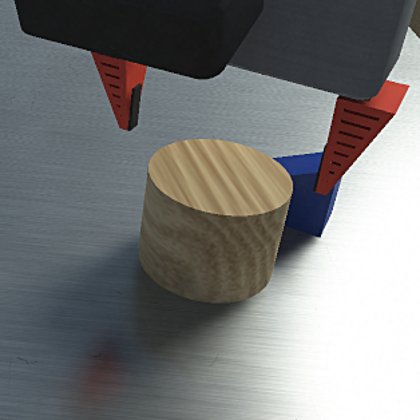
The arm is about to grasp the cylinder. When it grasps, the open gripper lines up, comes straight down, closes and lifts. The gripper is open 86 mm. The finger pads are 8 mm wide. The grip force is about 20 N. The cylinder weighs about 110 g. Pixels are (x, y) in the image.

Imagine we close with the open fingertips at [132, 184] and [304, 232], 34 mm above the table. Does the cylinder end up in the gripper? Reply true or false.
true
